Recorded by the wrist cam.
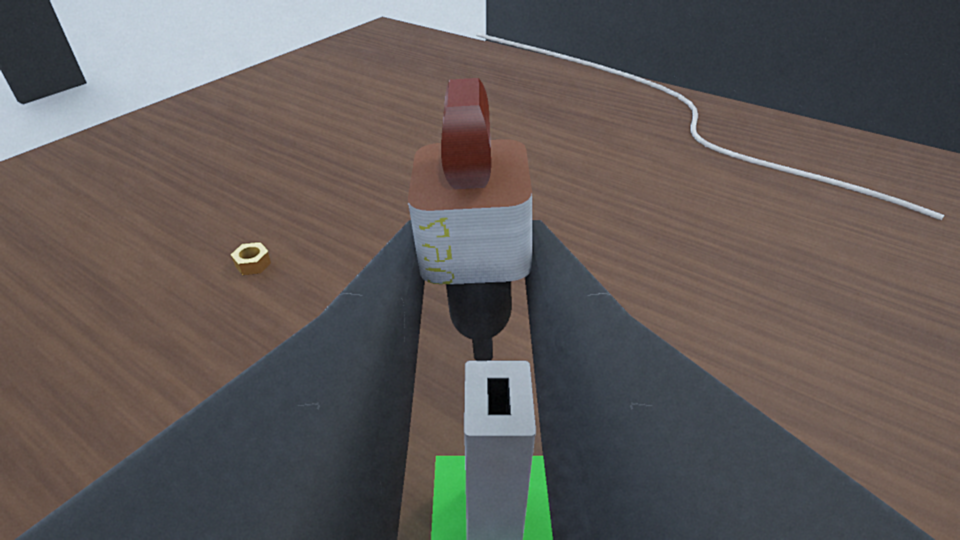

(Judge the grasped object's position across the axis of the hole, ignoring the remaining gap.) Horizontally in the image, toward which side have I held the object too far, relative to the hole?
The left.
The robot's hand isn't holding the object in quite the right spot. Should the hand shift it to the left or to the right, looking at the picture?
It should shift it to the right.
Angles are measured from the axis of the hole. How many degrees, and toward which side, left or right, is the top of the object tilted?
4 degrees, left
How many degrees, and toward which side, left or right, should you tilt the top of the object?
4 degrees, right
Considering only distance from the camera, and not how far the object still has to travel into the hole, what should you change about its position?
Move it closer to the camera
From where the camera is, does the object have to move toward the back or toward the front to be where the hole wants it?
front
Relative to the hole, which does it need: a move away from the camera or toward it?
toward
